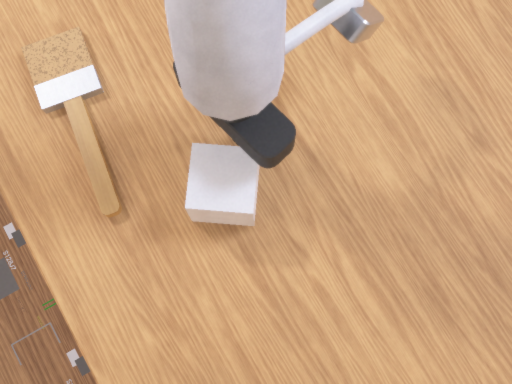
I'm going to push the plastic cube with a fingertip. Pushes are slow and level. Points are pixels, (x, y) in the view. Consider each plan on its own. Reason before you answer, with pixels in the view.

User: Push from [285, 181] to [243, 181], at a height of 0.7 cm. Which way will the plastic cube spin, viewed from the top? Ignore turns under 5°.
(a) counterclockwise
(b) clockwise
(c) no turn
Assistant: Center of mass: [224, 185]
Looking along the push, its line passes 1.0 cm right of the center of mass.
Pushing on the right turns it counterclockwise.
Answer: a

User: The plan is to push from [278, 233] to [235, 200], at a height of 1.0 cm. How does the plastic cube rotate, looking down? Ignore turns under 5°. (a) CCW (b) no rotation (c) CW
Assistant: Center of mass: [224, 185]
Looking along the push, its line passes 0.1 cm left of the center of mass.
The fingertip meets that side 34° from head-on, so it slides along it, and the force ends up left of the center of mass.
That turns it clockwise.
Answer: c

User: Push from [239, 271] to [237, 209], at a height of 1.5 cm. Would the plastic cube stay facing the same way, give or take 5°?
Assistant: Center of mass: [224, 185]
Looking along the push, its line passes 1.1 cm right of the center of mass.
Pushing on the right turns it counterclockwise.
Answer: No.

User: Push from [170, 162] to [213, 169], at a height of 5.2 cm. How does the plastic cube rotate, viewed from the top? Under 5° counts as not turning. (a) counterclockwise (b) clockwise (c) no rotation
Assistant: Center of mass: [224, 185]
Looking along the push, its line passes 0.8 cm left of the center of mass.
Pushing on the left turns it clockwise.
Answer: b

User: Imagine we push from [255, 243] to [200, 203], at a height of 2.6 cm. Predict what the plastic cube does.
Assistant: Center of mass: [224, 185]
Looking along the push, its line passes 2.6 cm left of the center of mass.
Pushing on the left turns it clockwise.
Answer: It slides, and turns clockwise by about 25° (seen from above).

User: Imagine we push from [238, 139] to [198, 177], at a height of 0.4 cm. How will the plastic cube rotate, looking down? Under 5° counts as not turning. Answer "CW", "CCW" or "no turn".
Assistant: Center of mass: [224, 185]
Looking along the push, its line passes 2.9 cm right of the center of mass.
Pushing on the right turns it counterclockwise.
Answer: CCW
